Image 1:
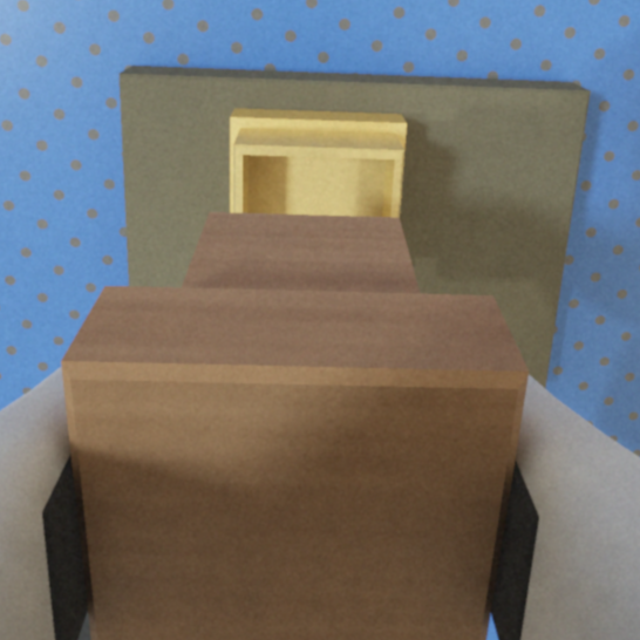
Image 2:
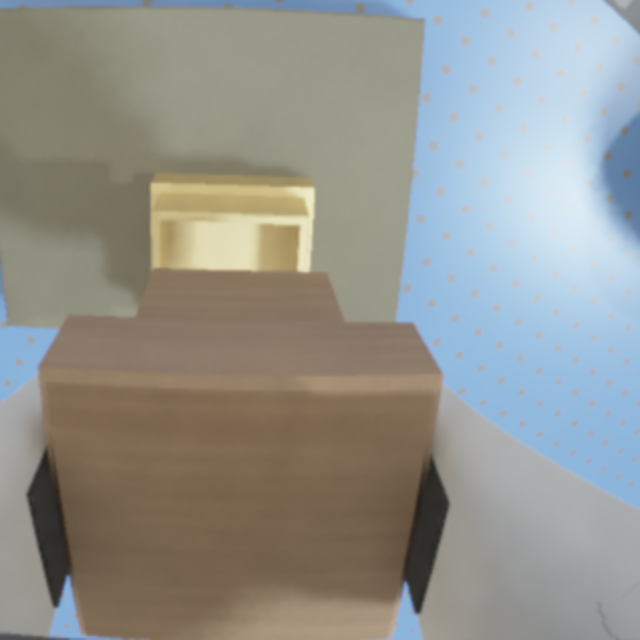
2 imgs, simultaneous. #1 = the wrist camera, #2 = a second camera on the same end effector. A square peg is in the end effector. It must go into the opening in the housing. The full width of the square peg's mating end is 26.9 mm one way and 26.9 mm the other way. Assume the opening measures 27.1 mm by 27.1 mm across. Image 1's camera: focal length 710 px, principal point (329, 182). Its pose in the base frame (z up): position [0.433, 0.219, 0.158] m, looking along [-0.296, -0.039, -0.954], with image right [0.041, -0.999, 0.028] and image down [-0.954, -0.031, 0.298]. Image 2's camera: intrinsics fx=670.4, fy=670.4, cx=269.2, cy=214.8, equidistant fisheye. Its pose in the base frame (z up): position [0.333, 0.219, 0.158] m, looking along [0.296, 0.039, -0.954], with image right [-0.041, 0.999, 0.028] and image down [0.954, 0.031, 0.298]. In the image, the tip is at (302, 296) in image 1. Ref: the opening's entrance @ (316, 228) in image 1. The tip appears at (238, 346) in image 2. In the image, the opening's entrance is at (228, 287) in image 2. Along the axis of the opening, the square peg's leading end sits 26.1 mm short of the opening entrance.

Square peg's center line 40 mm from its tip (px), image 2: (238, 502)
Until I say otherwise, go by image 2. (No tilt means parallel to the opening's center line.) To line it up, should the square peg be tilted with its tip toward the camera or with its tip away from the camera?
Tilt it 3° with its tip toward the camera.
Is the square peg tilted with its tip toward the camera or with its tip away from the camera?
It's tilted 3° with its tip away from the camera.
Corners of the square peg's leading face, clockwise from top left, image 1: (214, 214), (394, 219), (383, 371), (217, 367)
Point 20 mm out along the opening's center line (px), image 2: (225, 333)
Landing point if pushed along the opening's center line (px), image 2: (240, 283)
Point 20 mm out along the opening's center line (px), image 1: (317, 274)
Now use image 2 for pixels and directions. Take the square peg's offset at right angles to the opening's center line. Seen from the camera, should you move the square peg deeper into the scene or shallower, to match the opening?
Deeper
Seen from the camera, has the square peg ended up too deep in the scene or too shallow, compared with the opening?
Too shallow
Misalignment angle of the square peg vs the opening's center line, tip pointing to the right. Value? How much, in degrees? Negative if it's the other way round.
0
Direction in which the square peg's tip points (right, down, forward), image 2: [-0.04, -0.25, 0.97]
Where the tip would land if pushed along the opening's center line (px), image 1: (303, 232)
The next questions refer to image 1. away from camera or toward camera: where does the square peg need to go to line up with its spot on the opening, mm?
toward camera, 0.8 mm
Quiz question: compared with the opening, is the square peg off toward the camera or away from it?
Away from it
